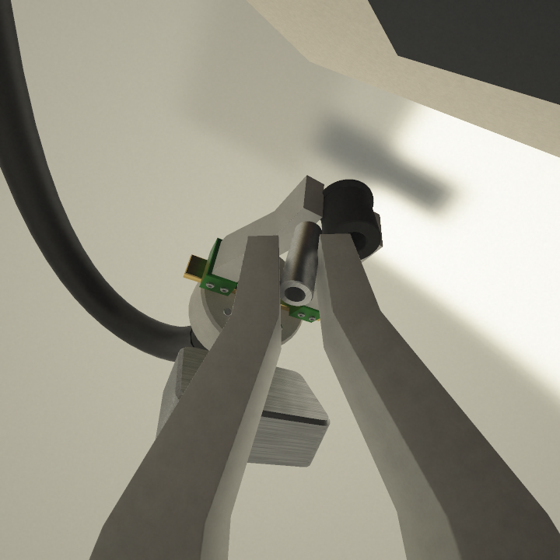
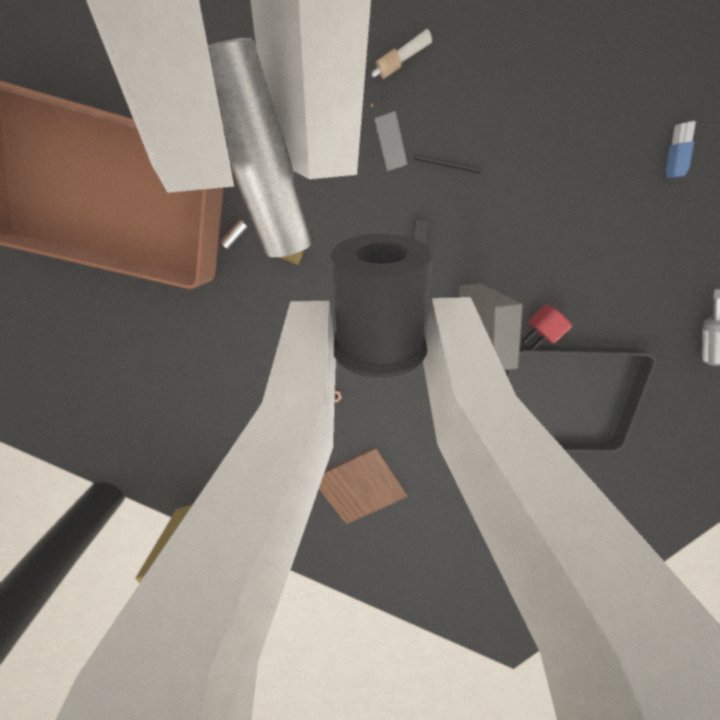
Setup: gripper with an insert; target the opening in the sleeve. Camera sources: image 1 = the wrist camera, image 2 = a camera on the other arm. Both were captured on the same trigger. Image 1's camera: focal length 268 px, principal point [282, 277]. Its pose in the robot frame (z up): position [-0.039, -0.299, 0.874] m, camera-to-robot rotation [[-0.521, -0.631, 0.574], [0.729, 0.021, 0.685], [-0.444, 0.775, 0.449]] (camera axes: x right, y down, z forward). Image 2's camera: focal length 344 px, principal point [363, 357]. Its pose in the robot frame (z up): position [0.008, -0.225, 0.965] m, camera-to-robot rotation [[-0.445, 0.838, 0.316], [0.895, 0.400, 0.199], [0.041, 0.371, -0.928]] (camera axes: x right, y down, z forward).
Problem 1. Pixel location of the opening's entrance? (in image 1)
[352, 243]

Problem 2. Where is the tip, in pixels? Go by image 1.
[308, 233]

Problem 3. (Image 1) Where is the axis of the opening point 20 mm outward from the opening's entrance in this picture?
[361, 288]

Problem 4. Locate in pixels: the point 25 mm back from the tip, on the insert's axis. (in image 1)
[296, 287]

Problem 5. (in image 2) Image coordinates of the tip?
[290, 245]

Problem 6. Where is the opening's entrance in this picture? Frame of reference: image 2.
[381, 251]

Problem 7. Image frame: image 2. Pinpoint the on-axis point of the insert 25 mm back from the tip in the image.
[228, 72]

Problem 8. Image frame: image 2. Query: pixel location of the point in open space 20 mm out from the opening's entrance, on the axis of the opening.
[384, 128]

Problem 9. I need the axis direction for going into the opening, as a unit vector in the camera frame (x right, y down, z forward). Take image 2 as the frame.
[0.01, 0.76, 0.65]

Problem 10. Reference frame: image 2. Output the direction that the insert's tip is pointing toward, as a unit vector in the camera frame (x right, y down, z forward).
[0.21, 0.75, 0.62]

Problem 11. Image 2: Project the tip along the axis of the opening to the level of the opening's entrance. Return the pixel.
[292, 258]

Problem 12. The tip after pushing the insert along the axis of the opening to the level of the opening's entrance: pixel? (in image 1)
[308, 228]

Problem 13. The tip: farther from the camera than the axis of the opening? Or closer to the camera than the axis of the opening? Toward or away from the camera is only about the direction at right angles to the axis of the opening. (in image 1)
closer

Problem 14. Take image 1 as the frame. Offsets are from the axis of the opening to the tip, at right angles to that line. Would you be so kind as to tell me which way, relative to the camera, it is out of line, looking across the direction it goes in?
Toward the camera

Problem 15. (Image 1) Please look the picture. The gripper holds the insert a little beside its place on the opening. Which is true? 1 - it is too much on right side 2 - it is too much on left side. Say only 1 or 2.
2

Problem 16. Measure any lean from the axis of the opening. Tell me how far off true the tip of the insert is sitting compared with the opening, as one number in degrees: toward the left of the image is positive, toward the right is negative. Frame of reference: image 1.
-8°

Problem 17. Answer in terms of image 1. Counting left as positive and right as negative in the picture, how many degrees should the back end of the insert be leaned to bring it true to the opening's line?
-8°

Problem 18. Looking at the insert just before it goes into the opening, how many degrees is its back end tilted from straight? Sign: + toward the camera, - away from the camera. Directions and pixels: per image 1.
+8°

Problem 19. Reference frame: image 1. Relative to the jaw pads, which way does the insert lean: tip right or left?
right

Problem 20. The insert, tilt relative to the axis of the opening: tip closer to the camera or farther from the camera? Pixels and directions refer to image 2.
closer

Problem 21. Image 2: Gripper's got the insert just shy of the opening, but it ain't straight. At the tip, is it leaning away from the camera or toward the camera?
Toward
